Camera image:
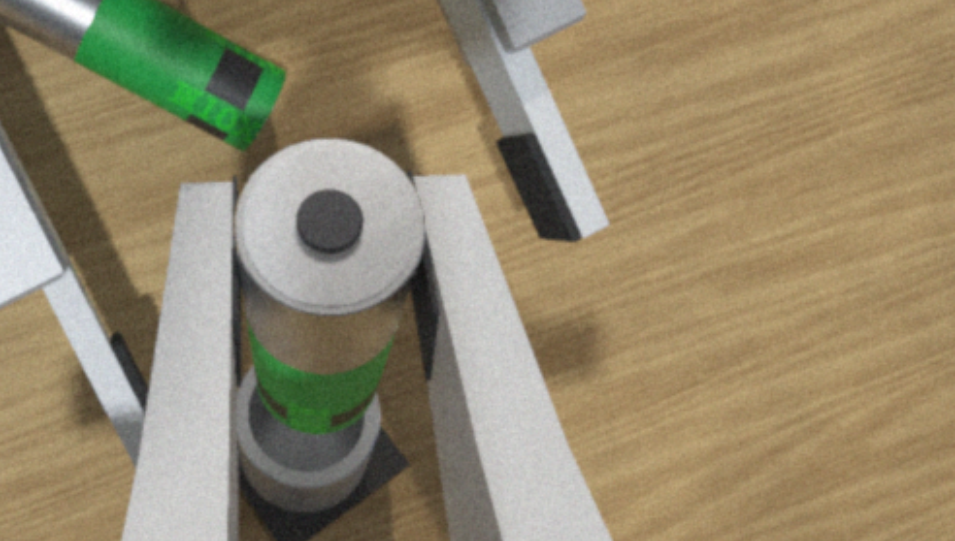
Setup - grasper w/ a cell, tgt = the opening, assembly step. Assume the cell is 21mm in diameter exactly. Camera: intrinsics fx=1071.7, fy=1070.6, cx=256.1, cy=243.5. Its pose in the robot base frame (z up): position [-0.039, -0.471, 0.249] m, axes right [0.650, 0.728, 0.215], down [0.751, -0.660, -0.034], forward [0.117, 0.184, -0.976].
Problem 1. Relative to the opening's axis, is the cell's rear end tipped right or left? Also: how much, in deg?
1° left
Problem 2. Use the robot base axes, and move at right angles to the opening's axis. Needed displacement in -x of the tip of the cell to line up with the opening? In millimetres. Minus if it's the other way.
1.4
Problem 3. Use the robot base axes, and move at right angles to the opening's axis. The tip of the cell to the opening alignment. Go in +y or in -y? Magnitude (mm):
0.2 mm -y
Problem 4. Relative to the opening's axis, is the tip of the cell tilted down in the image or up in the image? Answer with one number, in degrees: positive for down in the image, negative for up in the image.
-2
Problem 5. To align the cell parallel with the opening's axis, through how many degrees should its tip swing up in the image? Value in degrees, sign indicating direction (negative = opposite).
-2
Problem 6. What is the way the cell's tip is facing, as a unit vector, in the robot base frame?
[0.39, -0.03, -0.92]
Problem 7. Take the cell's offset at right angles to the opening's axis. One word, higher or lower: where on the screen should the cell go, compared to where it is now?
higher
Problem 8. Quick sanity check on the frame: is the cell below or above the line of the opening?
Below
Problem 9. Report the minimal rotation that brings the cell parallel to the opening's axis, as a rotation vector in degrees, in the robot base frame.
[-2, -1, -1]
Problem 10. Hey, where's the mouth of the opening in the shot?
[306, 413]
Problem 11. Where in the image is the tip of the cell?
[317, 373]
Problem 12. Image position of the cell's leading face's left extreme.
[255, 373]
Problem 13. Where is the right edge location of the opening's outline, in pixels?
[365, 412]
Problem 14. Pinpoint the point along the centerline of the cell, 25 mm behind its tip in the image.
[320, 334]
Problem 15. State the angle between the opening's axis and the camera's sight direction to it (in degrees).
13
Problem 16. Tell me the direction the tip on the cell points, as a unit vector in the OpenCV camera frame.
[0.03, 0.35, 0.94]
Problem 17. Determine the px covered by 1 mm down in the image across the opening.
4.9
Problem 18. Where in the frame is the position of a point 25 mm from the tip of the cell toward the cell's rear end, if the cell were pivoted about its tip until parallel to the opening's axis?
[321, 328]
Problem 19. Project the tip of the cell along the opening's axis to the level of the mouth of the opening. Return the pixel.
[312, 417]
